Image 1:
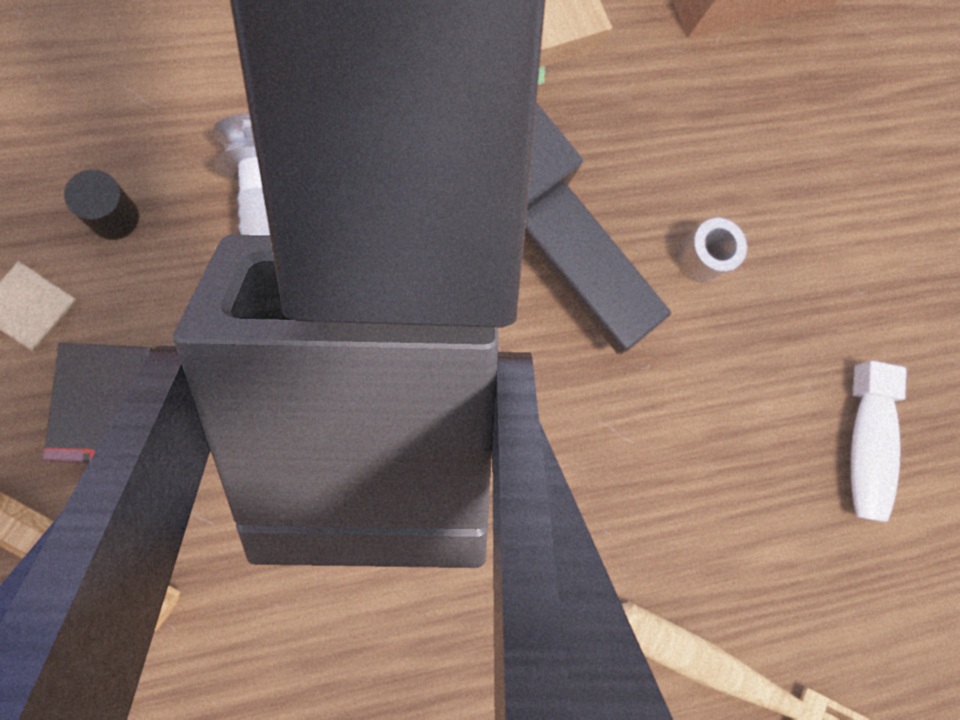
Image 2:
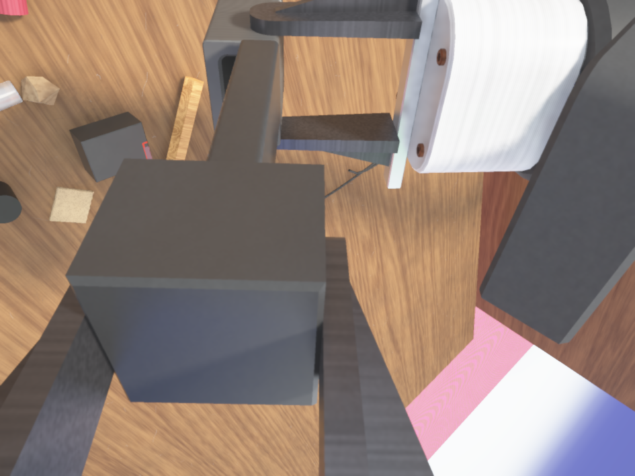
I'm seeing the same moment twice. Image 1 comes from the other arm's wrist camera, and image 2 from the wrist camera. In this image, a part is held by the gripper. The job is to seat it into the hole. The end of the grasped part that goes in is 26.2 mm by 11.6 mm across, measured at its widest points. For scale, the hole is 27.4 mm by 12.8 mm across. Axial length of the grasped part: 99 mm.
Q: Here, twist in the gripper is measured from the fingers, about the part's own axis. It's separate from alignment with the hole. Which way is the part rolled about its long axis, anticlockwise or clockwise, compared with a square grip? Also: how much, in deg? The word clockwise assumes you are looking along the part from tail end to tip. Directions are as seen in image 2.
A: 0°
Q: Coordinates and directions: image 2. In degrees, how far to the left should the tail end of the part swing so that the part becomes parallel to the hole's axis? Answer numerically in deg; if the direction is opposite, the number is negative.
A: -1
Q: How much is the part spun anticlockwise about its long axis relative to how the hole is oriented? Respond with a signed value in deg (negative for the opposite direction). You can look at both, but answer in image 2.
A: 0
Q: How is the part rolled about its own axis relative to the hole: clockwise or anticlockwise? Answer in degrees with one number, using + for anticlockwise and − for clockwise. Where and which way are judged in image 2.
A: 0
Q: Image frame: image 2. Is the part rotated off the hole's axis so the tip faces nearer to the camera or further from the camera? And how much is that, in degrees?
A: Further, 1°
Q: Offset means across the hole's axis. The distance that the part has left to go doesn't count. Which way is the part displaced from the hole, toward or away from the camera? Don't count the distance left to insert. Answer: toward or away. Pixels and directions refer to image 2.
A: toward
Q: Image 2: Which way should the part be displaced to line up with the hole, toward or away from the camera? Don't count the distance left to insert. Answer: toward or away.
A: away
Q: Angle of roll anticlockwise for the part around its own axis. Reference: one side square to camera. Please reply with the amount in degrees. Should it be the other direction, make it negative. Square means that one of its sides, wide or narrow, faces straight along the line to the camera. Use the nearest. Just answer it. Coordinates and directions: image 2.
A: +12
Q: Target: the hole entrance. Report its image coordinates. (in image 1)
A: [347, 284]
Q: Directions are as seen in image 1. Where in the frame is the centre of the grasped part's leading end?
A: [403, 300]
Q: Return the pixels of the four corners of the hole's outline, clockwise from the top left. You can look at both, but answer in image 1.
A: [250, 254], [457, 258], [455, 318], [224, 313]
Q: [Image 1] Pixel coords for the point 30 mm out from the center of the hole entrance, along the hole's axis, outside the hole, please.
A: [318, 35]
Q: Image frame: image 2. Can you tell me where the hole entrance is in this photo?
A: [244, 98]
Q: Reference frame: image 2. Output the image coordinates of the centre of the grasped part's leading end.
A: [261, 80]
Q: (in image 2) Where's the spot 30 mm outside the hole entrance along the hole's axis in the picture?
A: [235, 151]
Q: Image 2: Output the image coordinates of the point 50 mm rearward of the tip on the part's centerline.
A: [243, 176]
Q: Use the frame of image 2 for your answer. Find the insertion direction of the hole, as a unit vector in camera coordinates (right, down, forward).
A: [-0.02, -0.71, 0.70]
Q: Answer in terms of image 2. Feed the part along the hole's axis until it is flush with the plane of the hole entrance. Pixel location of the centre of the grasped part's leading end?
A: [262, 76]
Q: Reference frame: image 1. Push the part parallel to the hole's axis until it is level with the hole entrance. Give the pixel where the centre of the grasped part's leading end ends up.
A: [404, 315]
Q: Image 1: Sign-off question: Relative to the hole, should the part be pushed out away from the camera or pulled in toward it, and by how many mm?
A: Out away from the camera, 7.3 mm
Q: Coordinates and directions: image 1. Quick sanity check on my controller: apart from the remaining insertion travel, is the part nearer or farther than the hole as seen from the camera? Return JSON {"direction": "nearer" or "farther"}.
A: {"direction": "nearer"}
